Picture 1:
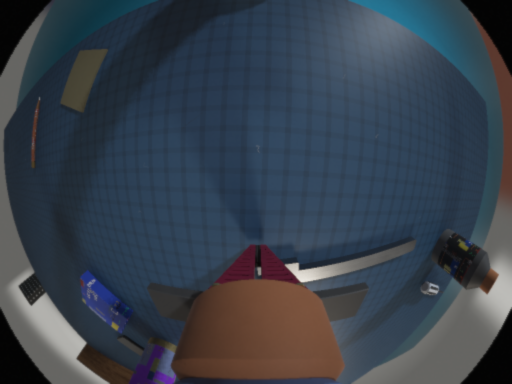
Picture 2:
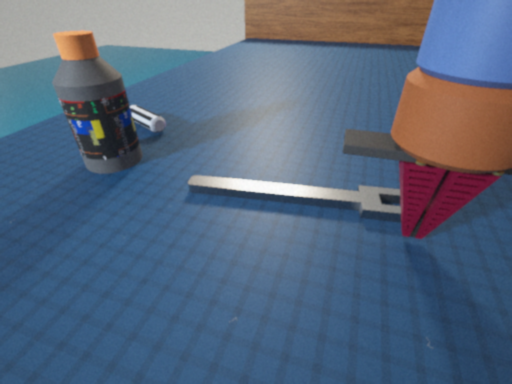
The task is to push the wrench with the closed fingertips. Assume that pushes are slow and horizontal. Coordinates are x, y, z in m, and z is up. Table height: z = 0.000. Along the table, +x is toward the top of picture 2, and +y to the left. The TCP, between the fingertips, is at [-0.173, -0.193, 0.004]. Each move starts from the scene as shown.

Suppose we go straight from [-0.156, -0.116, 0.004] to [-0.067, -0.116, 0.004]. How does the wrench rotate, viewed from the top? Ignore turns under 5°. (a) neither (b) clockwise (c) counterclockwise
b

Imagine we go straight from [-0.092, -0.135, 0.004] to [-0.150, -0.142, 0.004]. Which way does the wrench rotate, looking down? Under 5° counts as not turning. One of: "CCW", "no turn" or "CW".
CW

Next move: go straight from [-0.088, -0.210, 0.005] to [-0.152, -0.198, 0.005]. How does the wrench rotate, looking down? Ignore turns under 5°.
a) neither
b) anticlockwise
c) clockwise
c
